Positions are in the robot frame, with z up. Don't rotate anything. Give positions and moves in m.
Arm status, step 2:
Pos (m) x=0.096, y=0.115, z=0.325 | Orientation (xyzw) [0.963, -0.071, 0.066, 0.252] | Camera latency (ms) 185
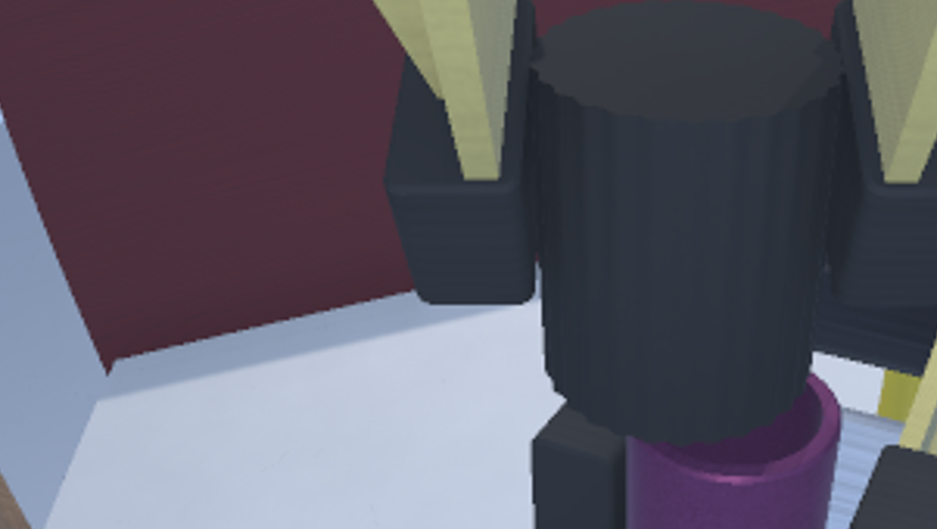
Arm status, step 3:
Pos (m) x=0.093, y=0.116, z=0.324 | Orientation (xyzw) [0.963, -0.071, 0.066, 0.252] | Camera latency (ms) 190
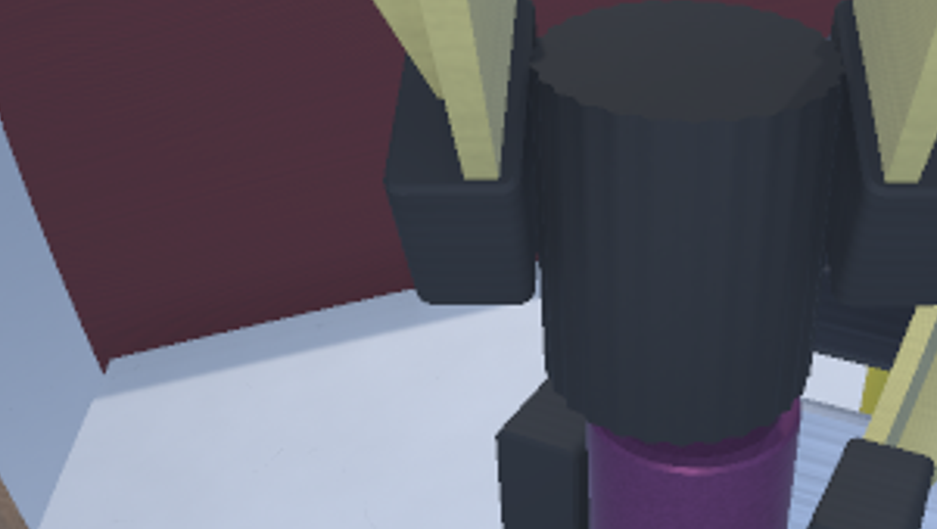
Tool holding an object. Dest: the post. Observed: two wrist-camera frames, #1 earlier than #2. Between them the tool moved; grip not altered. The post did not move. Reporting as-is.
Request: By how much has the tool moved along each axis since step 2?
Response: x=-0.003, y=0.001, z=-0.001
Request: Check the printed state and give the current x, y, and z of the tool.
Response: x=0.093, y=0.116, z=0.324
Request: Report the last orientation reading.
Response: [0.963, -0.071, 0.066, 0.252]
